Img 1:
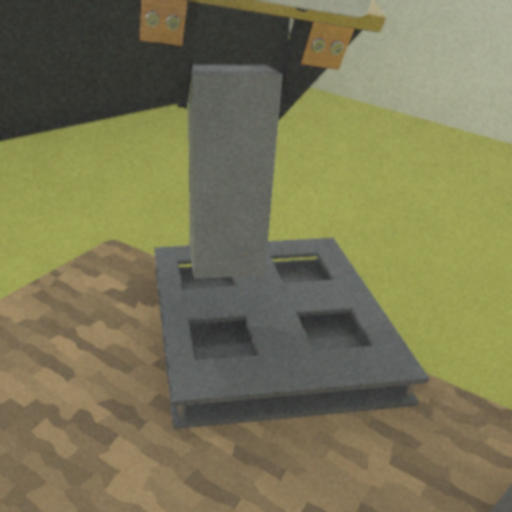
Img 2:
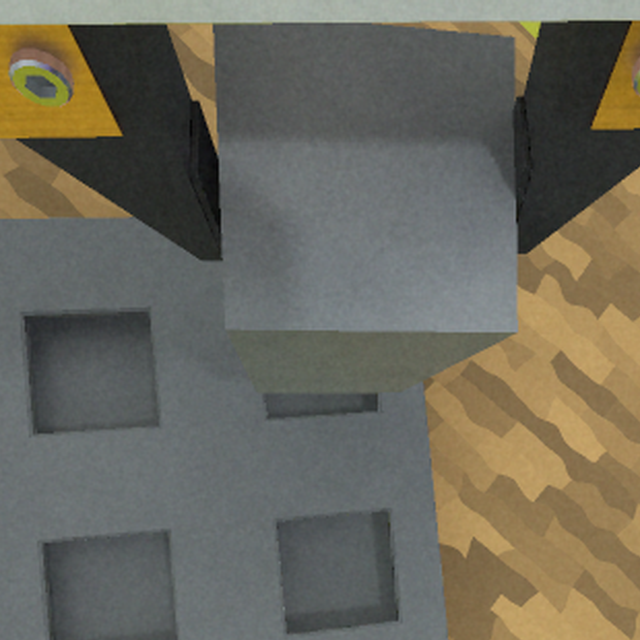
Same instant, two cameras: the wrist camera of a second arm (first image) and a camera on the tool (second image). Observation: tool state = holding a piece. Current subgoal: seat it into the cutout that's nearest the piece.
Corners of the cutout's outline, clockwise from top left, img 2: x=257, y=306, x=369, y=302, x=379, y=410, x=267, y=418

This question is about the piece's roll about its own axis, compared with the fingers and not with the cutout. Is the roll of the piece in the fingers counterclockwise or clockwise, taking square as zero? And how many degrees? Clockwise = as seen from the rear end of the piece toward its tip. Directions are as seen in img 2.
1.0° clockwise
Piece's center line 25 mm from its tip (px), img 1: x=226, y=217

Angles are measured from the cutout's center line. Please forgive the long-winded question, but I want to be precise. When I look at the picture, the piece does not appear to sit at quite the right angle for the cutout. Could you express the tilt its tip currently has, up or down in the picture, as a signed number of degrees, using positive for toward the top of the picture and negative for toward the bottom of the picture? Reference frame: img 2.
+6.4°

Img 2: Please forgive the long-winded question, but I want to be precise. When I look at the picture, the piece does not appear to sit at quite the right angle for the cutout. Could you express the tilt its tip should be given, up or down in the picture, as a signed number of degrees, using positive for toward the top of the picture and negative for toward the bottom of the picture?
-6.4°

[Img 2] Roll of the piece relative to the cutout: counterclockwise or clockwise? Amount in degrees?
3.1° clockwise
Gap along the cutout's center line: 52 mm
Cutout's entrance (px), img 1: x=221, y=336

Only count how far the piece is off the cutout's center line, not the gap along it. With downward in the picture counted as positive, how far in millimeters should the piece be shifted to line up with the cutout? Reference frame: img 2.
-3 mm

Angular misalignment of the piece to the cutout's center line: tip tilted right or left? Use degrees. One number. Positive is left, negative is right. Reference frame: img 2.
0.6
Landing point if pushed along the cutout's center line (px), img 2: x=319, y=367
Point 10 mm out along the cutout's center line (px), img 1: x=222, y=323
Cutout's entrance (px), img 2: x=319, y=359
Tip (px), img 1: x=225, y=261
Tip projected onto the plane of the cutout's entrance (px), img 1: x=221, y=332
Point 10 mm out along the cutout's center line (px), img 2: x=320, y=351
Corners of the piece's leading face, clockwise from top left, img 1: x=189, y=248, x=253, y=246, x=265, y=275, x=194, y=278
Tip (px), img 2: x=327, y=321
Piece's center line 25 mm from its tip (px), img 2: x=334, y=299
